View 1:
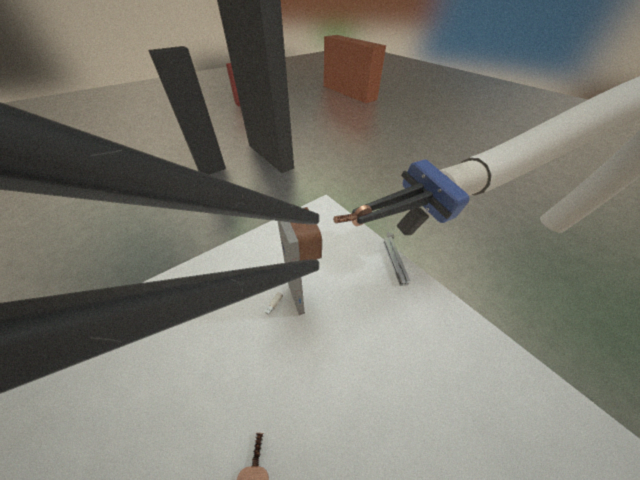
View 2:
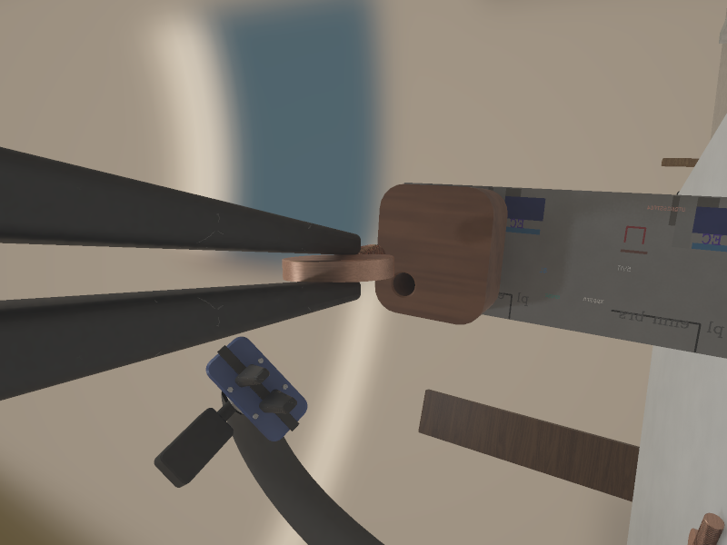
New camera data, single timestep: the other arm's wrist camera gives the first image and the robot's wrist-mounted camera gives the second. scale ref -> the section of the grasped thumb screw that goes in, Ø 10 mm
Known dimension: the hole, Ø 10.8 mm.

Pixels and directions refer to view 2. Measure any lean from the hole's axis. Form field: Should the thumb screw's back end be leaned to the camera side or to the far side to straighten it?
The back end should be leaned 11.5° to the far side.
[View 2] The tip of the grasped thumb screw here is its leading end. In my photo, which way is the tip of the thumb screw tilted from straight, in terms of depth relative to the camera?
Away from the camera
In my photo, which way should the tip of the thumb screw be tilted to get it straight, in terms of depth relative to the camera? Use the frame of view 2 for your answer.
Toward the camera
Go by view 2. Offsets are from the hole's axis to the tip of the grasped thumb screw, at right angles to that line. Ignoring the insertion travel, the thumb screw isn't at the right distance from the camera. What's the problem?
It's too close to the camera.
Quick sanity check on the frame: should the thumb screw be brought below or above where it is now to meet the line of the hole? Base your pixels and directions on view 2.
Below
